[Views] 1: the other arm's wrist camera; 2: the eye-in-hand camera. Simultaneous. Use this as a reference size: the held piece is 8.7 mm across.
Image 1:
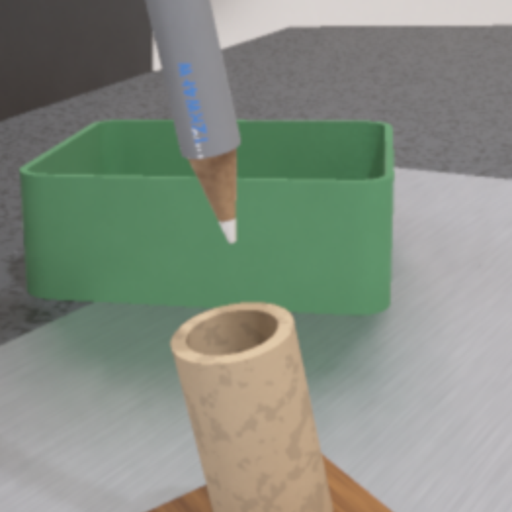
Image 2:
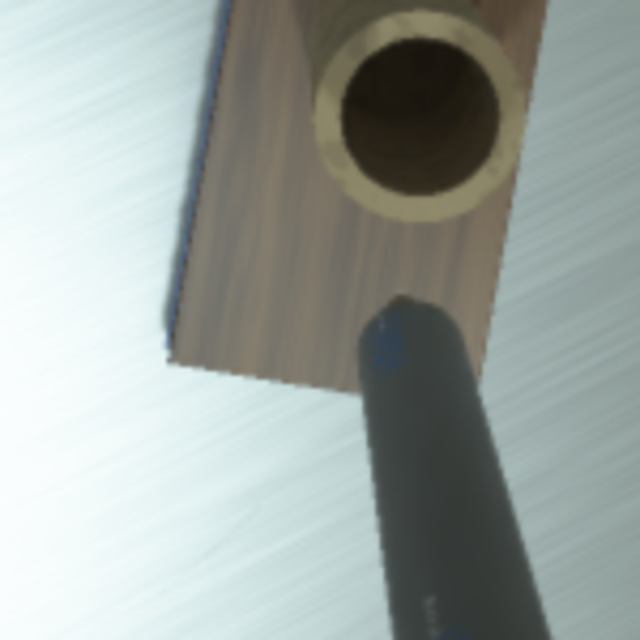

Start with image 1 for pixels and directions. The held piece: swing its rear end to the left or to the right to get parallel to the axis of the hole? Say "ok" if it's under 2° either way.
ok
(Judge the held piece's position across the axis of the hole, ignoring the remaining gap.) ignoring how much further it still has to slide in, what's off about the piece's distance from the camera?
it's too close
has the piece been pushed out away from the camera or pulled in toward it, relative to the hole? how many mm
pulled in toward the camera, 11 mm
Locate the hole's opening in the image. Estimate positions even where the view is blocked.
(231, 331)
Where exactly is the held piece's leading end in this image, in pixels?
(232, 241)
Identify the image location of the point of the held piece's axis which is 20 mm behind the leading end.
(203, 113)
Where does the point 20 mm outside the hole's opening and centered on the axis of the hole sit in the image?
(206, 220)
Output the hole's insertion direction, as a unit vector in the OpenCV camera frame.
[0.24, 0.92, 0.30]
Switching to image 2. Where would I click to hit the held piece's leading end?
(399, 296)
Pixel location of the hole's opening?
(420, 116)
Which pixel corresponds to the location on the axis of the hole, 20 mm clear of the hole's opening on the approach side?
(437, 167)
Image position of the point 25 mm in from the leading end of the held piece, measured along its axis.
(421, 401)
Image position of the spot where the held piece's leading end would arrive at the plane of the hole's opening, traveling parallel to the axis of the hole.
(385, 232)
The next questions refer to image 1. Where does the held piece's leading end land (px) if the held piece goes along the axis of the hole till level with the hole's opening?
(258, 359)
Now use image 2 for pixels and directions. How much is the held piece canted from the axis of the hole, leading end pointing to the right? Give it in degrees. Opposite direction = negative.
0
